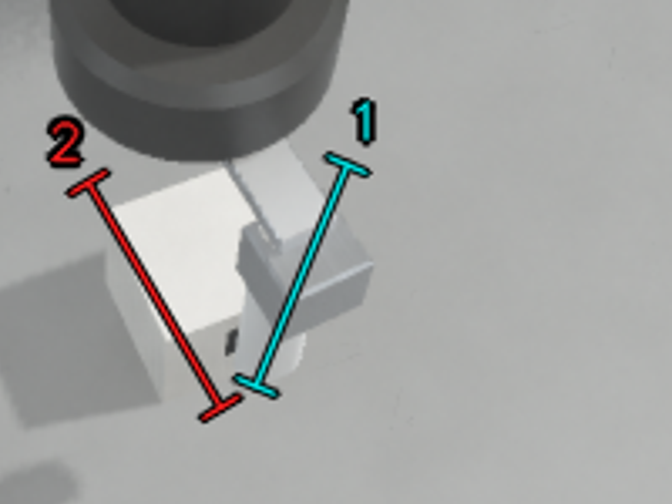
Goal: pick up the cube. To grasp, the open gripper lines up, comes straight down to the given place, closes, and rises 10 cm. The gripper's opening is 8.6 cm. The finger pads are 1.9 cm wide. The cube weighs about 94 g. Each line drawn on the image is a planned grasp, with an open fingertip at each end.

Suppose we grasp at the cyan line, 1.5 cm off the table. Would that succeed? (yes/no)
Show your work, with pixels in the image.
Open fingertips: (256, 386) and (347, 165)
Way in: clear.
The fingers overlap it by 3.2 cm from their tips.
They meet a corner or a slope.
That's too steep for friction to hold.
Answer: no
